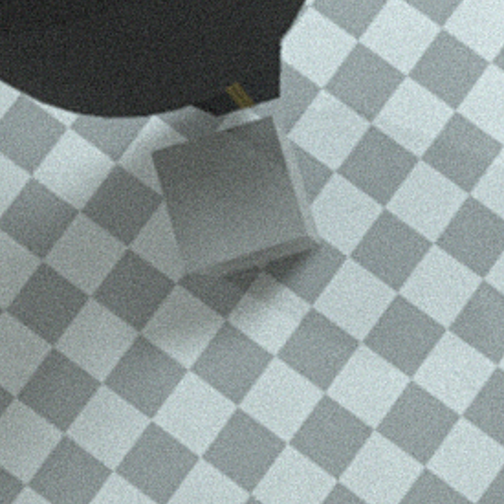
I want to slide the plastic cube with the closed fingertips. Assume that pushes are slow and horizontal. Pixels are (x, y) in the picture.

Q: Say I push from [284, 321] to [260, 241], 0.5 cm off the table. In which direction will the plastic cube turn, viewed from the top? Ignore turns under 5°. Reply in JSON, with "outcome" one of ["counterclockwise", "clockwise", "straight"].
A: {"outcome": "straight"}
